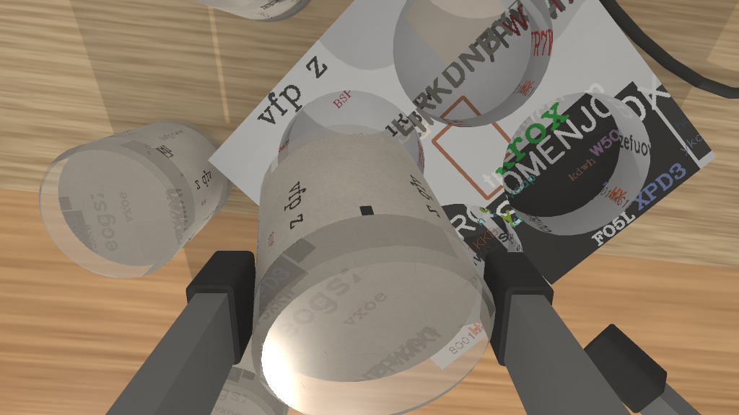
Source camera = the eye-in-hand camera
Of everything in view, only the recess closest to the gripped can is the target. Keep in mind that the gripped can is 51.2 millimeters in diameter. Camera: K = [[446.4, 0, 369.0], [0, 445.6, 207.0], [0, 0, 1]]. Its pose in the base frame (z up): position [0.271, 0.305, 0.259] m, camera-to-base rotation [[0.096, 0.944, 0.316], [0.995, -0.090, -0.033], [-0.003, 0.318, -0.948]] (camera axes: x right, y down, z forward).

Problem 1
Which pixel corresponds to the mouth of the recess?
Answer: (351, 165)
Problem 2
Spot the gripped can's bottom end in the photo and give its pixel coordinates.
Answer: (342, 197)
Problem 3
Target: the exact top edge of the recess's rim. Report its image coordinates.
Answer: (350, 90)
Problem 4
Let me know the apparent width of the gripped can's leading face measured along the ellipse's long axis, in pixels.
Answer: 148
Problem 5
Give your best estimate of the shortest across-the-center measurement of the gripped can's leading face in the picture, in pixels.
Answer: 125
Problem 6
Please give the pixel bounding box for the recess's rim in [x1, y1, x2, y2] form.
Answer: [278, 91, 424, 233]
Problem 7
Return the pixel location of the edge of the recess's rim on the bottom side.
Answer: (352, 233)
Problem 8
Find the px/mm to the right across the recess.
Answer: 2.5
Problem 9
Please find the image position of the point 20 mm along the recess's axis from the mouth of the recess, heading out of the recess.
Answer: (348, 178)
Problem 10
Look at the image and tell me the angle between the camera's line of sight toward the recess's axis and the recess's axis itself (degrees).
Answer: 13
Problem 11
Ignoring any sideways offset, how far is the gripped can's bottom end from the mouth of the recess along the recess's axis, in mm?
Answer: Hard to tell when looking along the axis: about 34 to 53 mm. A look from the side would settle it.
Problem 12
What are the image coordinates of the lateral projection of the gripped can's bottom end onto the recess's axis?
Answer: (346, 193)
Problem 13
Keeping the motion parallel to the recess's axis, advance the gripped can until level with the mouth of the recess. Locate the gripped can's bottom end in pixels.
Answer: (348, 168)
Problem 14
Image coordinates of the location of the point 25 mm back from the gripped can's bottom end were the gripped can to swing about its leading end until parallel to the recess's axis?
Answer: (336, 225)
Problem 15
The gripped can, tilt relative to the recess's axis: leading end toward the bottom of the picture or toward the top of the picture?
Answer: Up
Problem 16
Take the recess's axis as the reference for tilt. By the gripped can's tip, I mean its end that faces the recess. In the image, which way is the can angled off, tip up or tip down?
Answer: Tip up
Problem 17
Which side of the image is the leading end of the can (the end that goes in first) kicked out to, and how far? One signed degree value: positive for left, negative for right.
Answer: 10°
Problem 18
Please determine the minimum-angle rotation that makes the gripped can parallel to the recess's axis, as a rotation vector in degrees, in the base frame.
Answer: [9, -15, 0]
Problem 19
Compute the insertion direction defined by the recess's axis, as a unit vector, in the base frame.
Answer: [0.00, 0.00, -1.00]
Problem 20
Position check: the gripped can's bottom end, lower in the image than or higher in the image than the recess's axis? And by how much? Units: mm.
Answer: 1 mm lower
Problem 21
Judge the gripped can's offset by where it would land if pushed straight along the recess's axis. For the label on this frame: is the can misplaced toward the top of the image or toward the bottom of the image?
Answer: Bottom
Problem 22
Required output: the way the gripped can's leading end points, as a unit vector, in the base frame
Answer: [-0.25, -0.15, -0.96]
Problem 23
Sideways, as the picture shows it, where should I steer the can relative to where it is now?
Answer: Further right
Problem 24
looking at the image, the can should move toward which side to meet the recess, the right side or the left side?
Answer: the right side
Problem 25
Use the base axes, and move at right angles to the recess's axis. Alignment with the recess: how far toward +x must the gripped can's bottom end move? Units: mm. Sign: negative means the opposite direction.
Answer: -1
